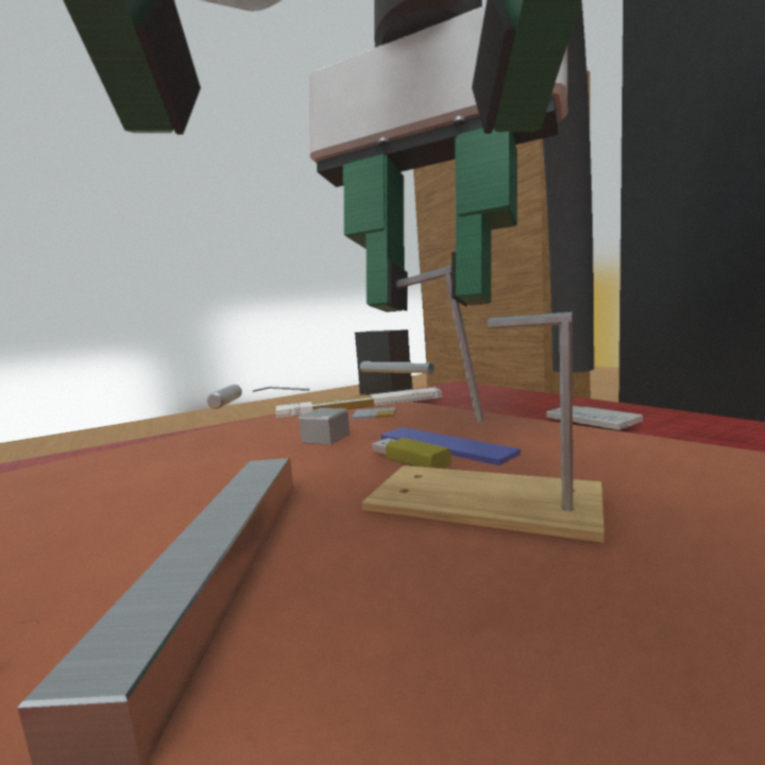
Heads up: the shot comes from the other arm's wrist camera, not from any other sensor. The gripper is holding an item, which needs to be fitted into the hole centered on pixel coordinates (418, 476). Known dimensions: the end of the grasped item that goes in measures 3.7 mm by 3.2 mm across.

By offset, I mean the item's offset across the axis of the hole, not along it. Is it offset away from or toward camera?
Away
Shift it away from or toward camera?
Toward
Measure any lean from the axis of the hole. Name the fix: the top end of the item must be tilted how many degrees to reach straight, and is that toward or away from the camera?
3 degrees away from the camera
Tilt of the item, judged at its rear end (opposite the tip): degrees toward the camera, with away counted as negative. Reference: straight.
3°
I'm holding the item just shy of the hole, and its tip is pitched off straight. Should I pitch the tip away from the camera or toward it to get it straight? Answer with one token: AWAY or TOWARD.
TOWARD
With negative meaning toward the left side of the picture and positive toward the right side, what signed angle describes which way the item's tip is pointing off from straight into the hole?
+9°
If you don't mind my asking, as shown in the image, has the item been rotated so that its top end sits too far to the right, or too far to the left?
Its top end sits 9° too far to the left.
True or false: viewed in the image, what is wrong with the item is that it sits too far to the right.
True
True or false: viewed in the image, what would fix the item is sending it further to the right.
False
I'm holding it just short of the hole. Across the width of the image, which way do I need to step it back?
To the left.
